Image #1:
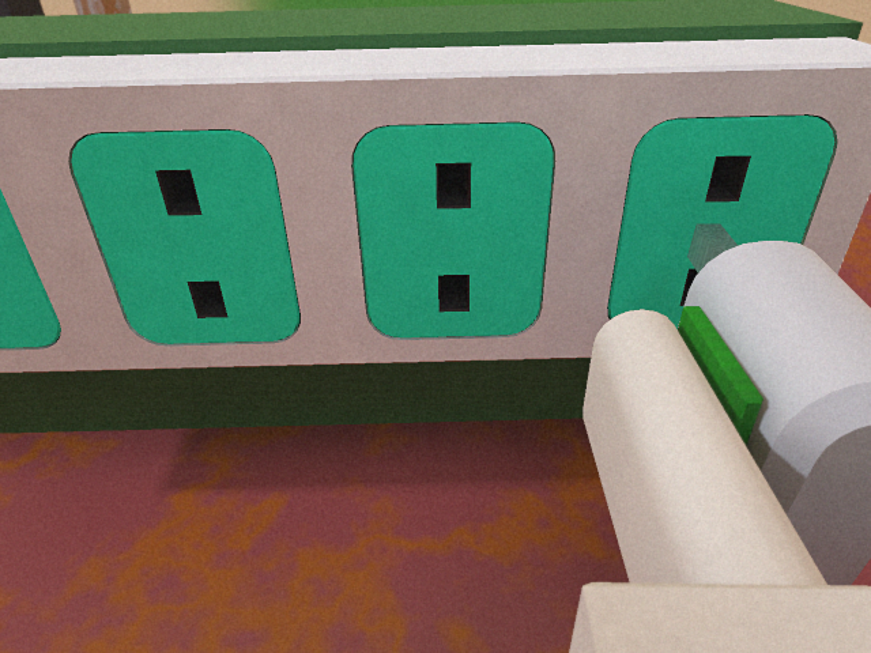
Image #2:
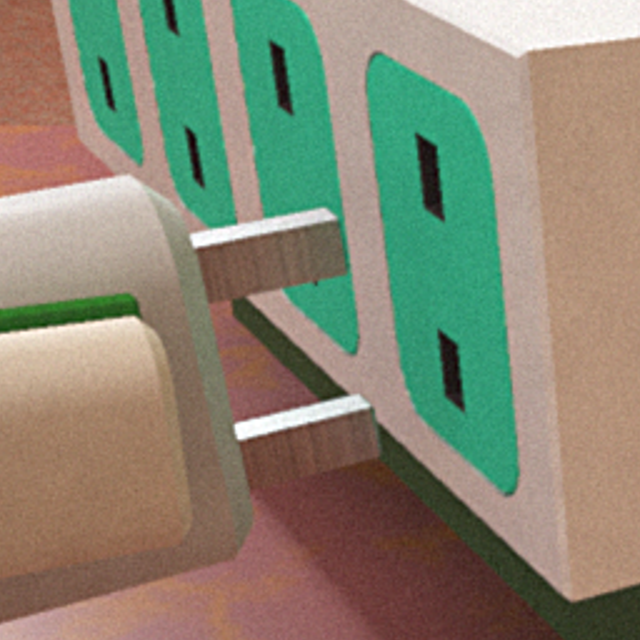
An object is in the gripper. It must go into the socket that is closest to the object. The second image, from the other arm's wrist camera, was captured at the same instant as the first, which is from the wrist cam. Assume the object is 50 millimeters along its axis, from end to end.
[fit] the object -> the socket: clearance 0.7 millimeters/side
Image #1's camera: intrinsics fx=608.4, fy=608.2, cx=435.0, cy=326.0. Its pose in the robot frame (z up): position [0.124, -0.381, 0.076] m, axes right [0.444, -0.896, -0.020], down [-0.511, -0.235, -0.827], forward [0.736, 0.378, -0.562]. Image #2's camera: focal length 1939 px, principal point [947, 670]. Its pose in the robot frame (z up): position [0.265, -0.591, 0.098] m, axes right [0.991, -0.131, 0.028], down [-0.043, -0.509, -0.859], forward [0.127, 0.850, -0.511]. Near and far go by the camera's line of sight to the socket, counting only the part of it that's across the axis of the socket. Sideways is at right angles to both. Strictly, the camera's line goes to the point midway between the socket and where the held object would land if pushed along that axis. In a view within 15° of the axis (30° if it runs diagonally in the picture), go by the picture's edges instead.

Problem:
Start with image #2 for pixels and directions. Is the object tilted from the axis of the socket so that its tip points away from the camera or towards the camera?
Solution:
Towards
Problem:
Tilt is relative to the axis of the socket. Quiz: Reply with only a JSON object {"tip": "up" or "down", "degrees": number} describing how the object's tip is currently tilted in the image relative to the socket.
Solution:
{"tip": "up", "degrees": 2}
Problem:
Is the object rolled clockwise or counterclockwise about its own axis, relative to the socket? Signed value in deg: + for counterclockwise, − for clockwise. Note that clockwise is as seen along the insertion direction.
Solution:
-1
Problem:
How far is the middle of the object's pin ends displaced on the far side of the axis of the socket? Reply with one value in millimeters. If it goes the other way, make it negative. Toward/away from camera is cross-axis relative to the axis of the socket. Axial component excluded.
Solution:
8
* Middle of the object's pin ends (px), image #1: [686, 292]
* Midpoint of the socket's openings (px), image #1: [712, 236]
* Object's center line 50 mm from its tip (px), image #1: [830, 531]
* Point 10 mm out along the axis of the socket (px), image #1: [735, 261]
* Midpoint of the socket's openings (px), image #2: [440, 276]
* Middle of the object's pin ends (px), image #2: [357, 335]
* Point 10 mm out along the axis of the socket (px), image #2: [352, 292]
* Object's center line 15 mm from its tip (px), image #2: [222, 365]
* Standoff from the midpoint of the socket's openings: 8 mm
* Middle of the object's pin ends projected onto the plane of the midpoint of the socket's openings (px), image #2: [426, 321]
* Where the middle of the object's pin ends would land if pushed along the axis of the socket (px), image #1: [671, 271]
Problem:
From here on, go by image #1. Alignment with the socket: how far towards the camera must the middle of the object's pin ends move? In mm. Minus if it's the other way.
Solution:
1
